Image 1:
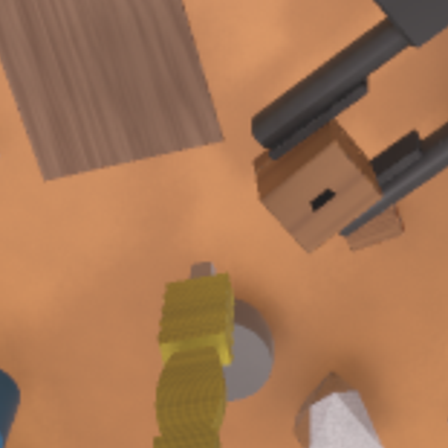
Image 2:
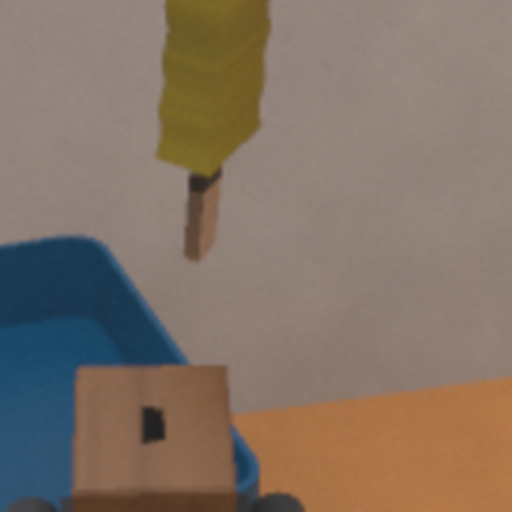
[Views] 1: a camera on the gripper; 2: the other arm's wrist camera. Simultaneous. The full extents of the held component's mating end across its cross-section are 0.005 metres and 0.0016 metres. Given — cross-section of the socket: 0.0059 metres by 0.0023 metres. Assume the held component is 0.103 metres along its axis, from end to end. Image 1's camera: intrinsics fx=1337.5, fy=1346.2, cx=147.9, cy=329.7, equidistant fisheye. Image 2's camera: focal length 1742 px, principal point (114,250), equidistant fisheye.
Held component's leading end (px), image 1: (202,265)
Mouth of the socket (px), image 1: (322,199)
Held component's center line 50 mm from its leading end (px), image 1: (192,380)
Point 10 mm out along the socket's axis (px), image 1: (327,219)
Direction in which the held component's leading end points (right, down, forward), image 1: [0.07, -0.41, 0.91]
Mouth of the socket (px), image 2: (153,424)
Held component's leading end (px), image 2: (199,254)
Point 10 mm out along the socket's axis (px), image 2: (151,343)
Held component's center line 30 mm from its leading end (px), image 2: (220,5)
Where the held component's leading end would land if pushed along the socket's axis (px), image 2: (199,267)
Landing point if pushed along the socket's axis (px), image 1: (202,261)

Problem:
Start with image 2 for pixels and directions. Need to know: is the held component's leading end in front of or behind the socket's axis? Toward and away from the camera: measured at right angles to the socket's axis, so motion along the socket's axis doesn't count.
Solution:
Behind

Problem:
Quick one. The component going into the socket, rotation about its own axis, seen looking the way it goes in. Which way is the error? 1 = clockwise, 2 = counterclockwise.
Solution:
1

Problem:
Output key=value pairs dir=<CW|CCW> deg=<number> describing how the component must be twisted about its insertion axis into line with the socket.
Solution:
dir=CCW deg=29

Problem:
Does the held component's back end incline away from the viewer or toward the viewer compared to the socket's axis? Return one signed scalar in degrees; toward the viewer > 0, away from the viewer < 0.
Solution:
-1

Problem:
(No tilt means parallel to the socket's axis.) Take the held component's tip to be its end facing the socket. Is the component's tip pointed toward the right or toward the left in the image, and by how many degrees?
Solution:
Toward the left, 4°

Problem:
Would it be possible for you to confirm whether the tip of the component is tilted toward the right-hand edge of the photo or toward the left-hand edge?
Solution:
It is tilted toward the left-hand edge.

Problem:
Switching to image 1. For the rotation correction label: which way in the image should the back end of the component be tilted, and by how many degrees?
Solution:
Right, 3°
